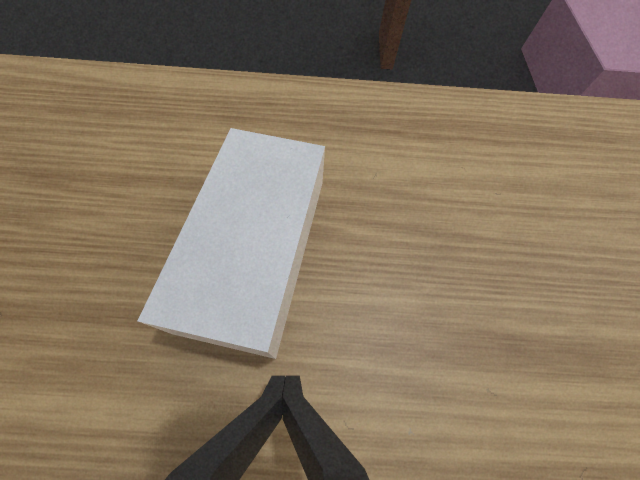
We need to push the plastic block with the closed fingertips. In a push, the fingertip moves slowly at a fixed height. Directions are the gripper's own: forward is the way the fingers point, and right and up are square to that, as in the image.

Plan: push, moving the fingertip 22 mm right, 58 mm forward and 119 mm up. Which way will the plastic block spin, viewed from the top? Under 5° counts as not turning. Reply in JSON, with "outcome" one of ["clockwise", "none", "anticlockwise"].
{"outcome": "none"}
